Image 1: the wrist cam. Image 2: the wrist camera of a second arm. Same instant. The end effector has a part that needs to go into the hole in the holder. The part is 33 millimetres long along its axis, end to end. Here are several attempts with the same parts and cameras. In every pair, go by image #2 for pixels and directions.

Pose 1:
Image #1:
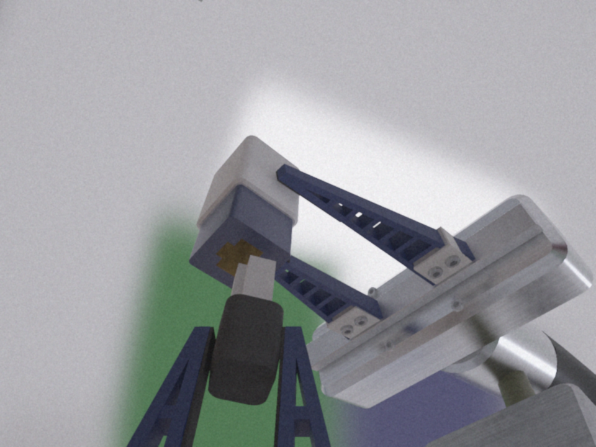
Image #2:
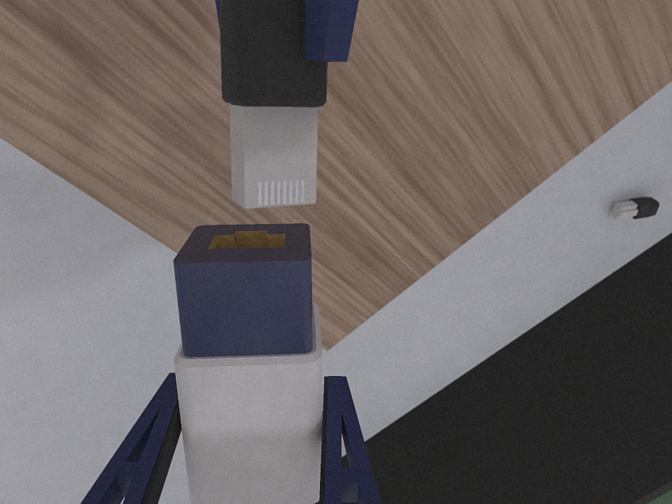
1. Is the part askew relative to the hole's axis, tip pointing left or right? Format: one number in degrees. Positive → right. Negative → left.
-2.1
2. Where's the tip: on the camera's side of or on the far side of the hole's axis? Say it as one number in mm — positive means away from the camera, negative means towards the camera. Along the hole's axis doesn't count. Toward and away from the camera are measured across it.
-4.1
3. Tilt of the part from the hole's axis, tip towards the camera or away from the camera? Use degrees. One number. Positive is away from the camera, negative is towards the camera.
-1.0
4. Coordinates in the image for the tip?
(273, 202)
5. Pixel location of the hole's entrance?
(248, 240)
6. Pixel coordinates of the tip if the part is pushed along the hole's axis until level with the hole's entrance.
(275, 247)

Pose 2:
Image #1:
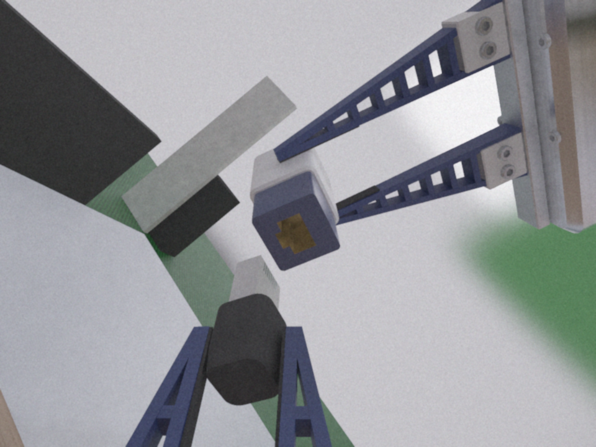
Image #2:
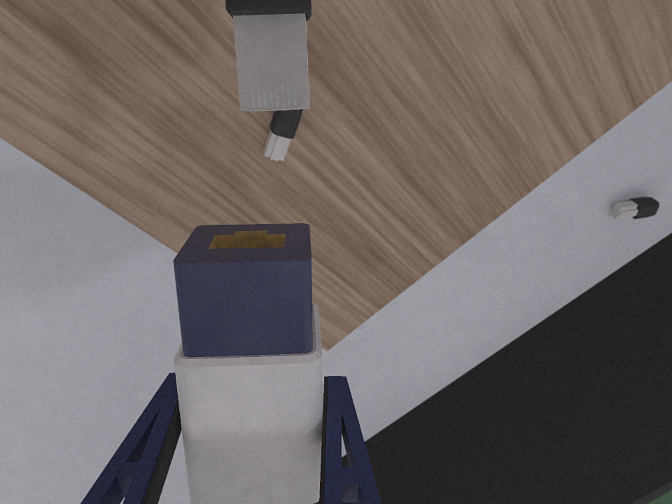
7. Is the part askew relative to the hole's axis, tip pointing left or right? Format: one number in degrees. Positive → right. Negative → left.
1.3
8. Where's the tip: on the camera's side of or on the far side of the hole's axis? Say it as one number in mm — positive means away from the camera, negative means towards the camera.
8.6
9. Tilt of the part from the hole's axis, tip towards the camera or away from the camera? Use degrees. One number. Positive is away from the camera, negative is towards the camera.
-4.6
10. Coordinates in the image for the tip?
(276, 109)
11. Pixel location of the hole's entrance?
(248, 240)
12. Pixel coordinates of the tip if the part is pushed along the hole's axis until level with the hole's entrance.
(280, 225)

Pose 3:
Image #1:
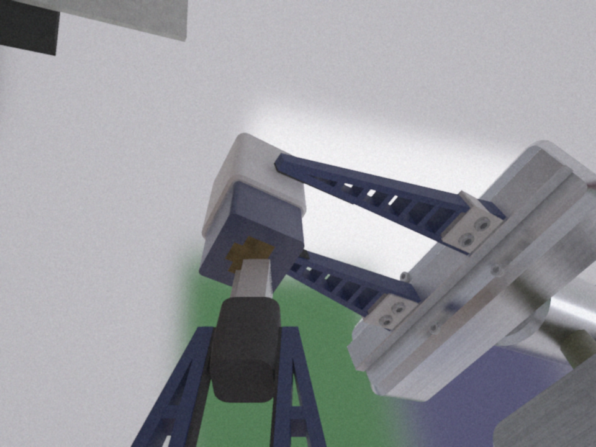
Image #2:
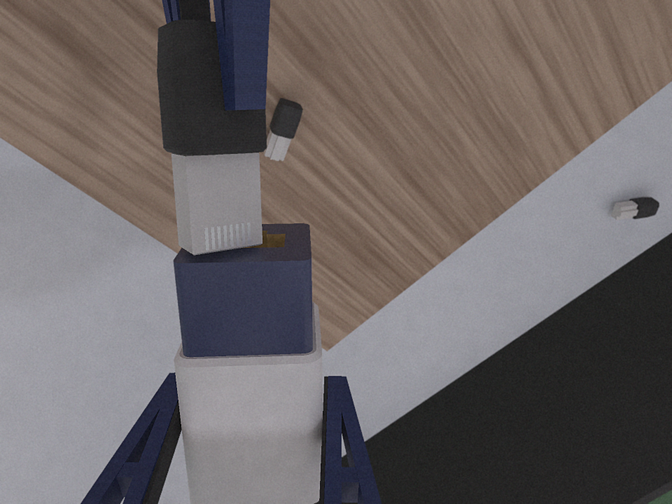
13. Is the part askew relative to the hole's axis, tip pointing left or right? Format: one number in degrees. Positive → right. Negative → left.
-0.7
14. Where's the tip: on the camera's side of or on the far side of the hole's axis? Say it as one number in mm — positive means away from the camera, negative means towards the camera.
-3.5
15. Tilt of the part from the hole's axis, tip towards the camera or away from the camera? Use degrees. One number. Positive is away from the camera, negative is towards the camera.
-4.2
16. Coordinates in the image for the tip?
(221, 245)
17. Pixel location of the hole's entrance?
(248, 240)
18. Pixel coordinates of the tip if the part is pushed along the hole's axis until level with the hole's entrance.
(221, 249)

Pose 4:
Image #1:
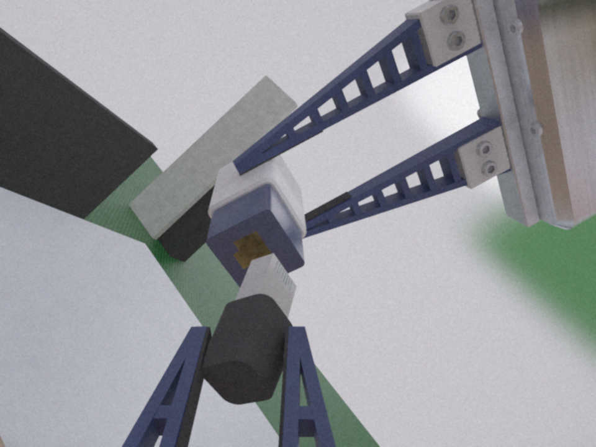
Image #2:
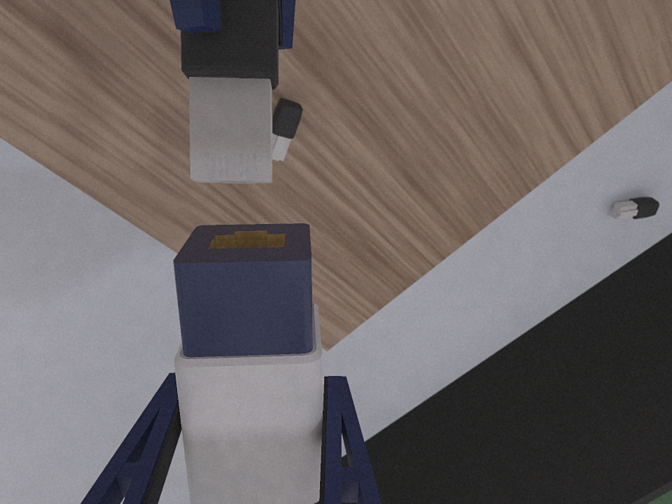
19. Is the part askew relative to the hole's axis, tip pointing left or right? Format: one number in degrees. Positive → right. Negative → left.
-3.0
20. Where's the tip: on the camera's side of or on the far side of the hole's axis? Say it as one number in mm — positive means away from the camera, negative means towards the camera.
-4.9
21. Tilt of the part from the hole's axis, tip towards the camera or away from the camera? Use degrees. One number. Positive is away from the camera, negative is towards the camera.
-14.2
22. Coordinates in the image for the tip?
(233, 181)
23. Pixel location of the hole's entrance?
(248, 240)
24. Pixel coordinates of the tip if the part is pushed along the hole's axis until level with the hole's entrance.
(237, 251)
